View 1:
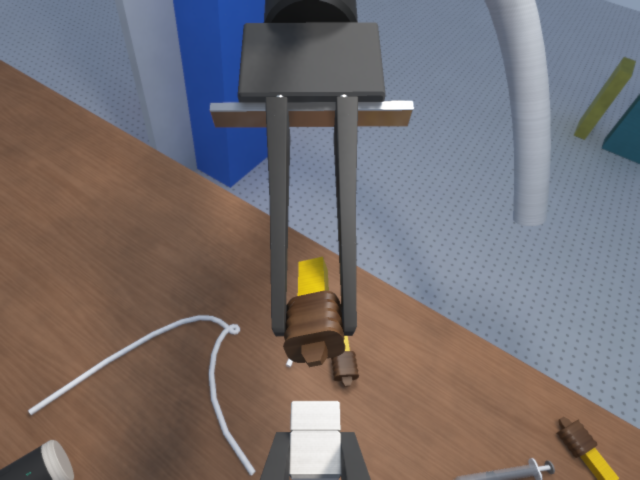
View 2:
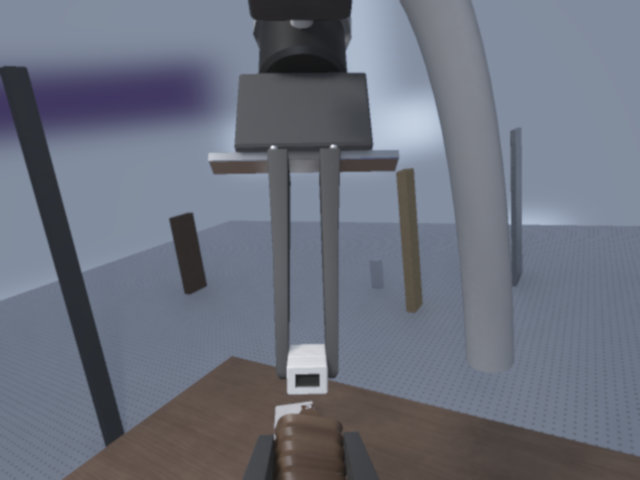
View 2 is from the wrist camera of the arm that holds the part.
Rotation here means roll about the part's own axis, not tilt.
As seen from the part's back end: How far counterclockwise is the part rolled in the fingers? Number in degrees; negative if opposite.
-15
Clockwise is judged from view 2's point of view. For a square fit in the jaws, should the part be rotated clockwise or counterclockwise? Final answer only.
Counterclockwise
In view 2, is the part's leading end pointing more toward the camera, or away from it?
Away
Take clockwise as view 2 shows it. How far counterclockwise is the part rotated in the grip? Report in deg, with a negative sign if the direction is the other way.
-15
